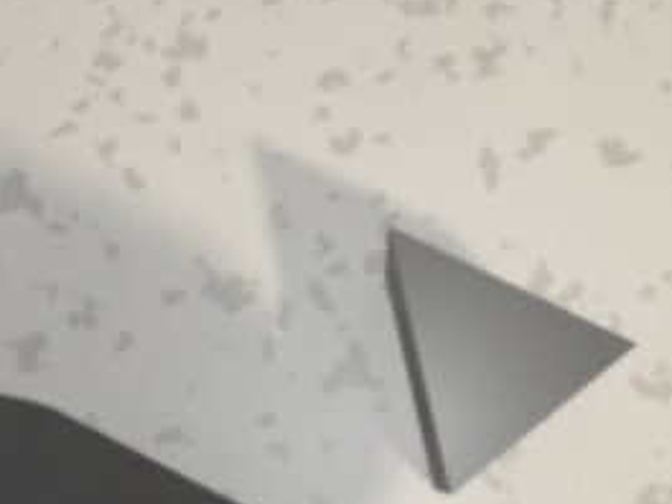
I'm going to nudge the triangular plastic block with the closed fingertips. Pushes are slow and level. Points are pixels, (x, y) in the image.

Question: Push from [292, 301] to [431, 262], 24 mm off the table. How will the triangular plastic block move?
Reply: It slides, and turns clockwise by about 45° (seen from above).
